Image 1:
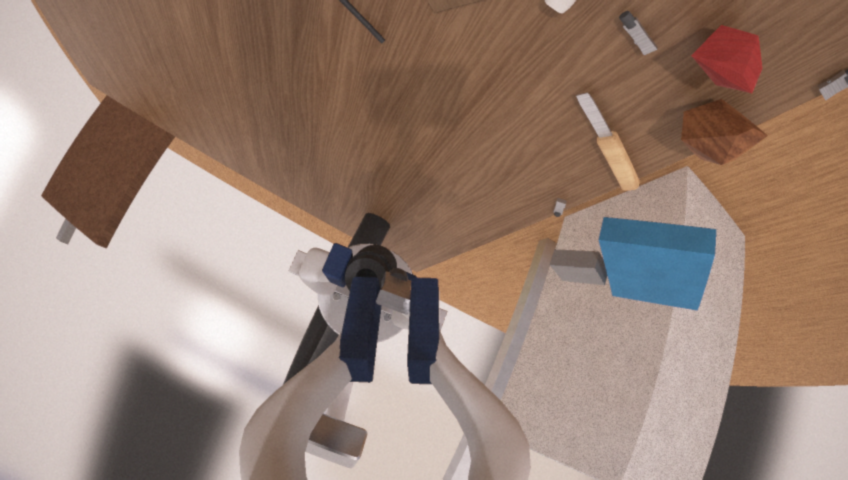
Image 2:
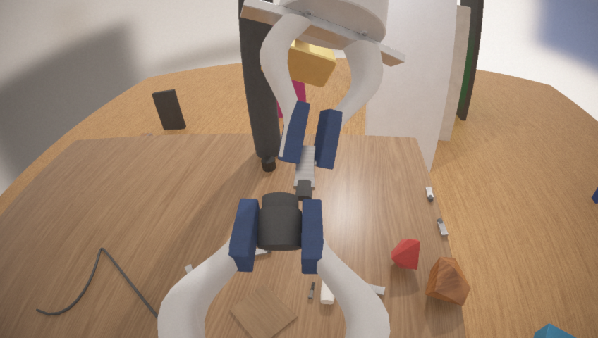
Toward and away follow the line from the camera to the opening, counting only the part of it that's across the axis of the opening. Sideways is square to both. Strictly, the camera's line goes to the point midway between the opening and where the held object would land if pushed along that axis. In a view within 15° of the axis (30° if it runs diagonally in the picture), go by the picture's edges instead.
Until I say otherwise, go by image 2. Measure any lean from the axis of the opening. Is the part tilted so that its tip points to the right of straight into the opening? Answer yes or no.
no

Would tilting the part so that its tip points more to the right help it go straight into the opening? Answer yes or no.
yes

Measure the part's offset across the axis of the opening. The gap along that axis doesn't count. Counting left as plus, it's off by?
-11.5 mm

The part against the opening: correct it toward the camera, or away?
toward the camera

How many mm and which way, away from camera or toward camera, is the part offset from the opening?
5.4 mm away from the camera.

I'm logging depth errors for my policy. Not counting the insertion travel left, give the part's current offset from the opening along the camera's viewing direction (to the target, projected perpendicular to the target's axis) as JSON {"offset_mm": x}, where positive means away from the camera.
{"offset_mm": 5.4}
